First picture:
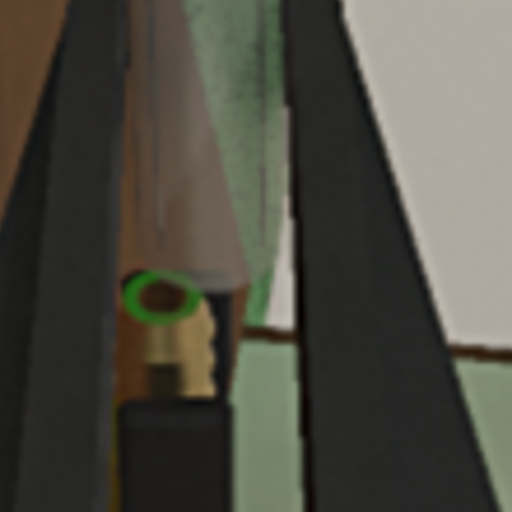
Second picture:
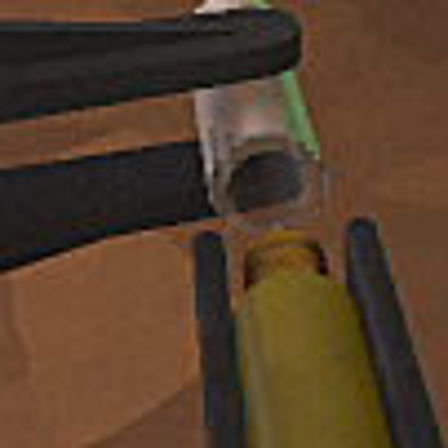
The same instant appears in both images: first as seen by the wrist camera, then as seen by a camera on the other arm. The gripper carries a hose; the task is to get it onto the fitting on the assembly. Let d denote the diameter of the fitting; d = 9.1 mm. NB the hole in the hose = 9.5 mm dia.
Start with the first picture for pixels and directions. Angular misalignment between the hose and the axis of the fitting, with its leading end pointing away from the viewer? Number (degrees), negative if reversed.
1

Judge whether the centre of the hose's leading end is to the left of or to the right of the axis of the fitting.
Right
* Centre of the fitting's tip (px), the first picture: [162, 297]
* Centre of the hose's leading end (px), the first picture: [211, 239]
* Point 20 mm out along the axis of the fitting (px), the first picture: [160, 114]
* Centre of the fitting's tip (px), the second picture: [281, 251]
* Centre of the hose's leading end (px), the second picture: [268, 188]
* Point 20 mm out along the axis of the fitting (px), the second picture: [266, 172]
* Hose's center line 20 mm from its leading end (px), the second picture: [252, 120]
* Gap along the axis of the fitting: 7.0 mm
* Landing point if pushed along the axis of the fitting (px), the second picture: [273, 217]
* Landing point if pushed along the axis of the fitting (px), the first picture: [211, 301]

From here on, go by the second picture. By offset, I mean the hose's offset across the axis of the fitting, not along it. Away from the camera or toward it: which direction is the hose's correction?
Away from the camera.

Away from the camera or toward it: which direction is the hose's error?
Toward the camera.

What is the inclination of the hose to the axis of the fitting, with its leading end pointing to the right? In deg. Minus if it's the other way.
1
